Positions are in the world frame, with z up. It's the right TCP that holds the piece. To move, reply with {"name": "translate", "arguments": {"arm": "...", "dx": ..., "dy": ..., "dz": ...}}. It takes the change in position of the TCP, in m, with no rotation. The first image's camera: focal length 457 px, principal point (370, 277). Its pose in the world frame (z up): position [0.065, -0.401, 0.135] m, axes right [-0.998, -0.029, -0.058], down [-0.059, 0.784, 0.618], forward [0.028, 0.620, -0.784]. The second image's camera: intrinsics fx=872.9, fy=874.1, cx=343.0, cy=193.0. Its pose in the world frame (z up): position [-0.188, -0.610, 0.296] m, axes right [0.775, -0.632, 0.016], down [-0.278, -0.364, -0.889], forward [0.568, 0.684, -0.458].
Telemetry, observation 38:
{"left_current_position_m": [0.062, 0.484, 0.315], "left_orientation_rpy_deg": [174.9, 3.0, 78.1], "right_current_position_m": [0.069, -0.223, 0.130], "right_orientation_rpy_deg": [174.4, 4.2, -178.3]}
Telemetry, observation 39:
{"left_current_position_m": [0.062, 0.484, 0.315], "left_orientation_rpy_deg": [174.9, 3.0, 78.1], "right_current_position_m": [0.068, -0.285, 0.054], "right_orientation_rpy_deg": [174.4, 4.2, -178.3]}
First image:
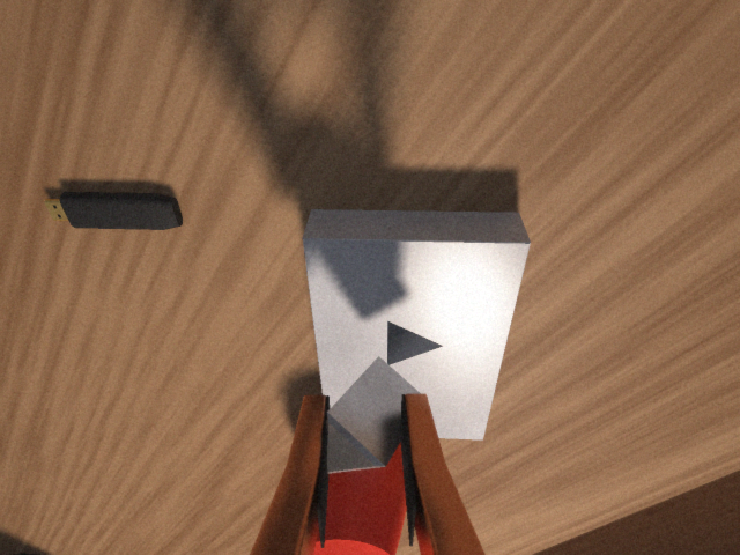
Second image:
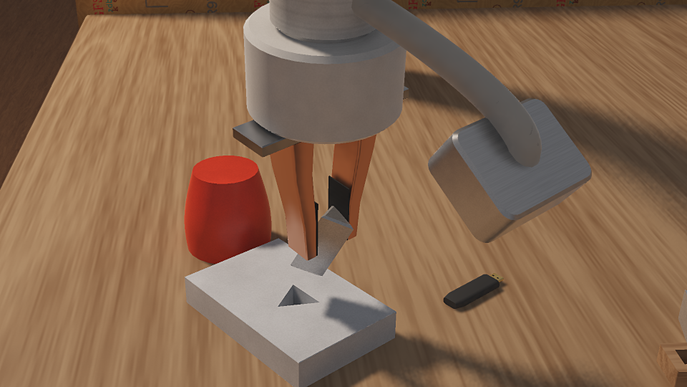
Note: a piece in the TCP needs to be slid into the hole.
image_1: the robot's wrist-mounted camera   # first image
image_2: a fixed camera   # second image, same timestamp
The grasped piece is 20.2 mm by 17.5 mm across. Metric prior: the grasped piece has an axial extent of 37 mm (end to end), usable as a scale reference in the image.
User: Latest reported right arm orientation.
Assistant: [174.4, 4.2, -178.3]
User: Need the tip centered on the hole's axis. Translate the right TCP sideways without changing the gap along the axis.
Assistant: {"name": "translate", "arguments": {"arm": "right", "dx": -0.004, "dy": 0.001, "dz": 0.000}}
